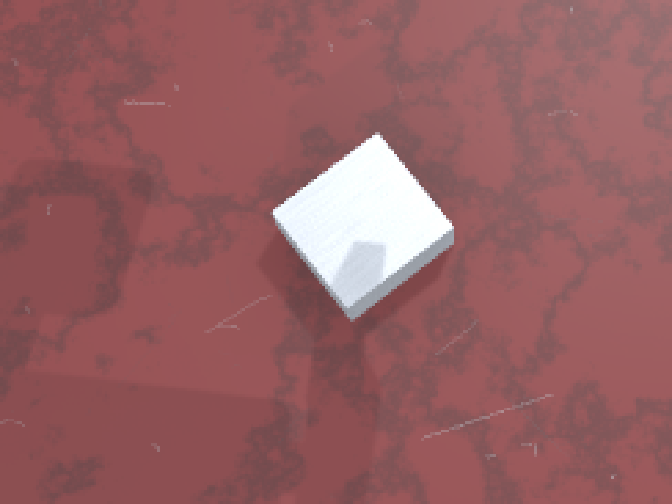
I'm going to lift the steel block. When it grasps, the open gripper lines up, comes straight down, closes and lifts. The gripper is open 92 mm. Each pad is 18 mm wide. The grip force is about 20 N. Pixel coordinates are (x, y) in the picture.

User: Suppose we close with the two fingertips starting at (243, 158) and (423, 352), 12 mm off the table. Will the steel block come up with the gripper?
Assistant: Yes
